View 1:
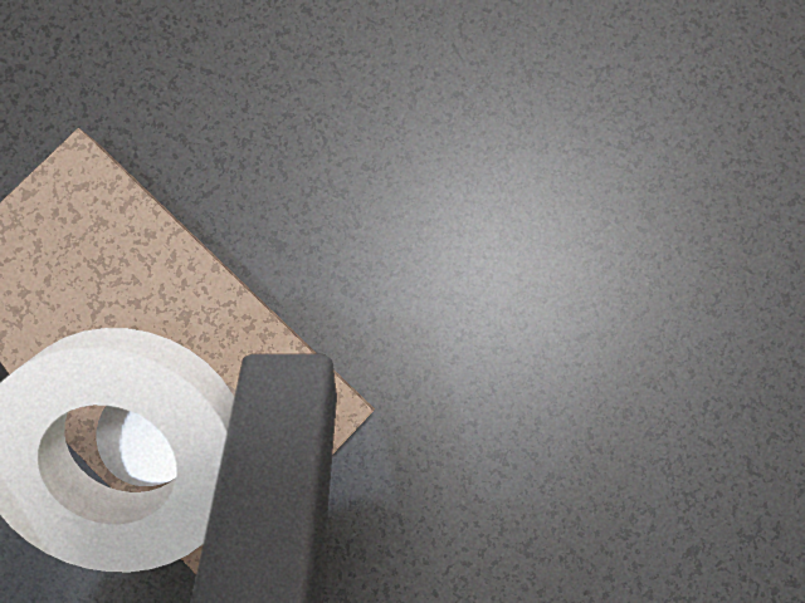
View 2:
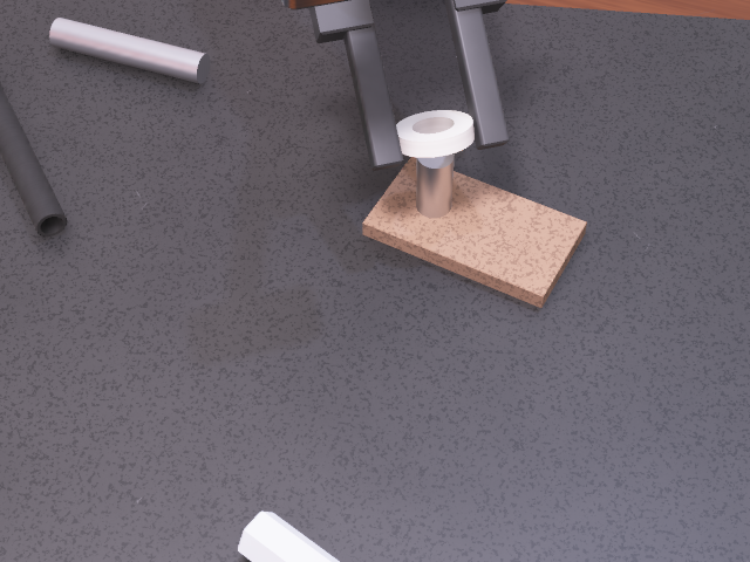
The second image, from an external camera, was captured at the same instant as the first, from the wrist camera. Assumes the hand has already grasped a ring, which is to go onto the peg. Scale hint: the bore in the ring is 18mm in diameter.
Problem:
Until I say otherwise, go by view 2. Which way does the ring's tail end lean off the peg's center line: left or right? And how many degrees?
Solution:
8° left

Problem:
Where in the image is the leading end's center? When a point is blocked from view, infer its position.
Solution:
[435, 141]

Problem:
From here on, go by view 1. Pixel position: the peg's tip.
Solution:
[148, 433]

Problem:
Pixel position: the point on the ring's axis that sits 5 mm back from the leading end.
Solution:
[114, 456]

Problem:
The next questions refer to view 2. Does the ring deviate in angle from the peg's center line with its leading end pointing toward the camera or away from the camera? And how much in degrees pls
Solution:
22° toward

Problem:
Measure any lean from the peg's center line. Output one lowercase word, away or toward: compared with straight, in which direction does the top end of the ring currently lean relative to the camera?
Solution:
away

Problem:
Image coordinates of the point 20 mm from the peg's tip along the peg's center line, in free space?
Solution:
[436, 121]

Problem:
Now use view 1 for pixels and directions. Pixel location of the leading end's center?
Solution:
[128, 437]

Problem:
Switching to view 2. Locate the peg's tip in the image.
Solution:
[435, 155]

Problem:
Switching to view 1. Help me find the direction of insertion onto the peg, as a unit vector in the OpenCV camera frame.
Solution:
[0.00, 0.11, 0.99]

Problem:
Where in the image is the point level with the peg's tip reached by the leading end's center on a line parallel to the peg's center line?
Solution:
[150, 432]

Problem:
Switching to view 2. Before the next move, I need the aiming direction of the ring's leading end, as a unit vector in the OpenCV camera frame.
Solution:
[0.14, 0.87, 0.48]

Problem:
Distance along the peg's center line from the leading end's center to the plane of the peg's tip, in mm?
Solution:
8.3 mm

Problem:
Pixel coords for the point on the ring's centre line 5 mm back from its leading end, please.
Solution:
[433, 130]

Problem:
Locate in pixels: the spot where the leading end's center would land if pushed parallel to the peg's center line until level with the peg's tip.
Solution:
[434, 155]
